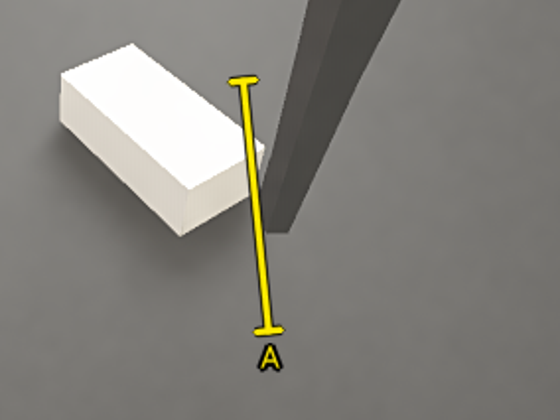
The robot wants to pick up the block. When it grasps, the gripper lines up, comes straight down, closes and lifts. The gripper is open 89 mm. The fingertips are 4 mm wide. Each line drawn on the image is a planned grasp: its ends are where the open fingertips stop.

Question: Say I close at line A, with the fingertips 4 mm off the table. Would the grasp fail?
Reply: Yes
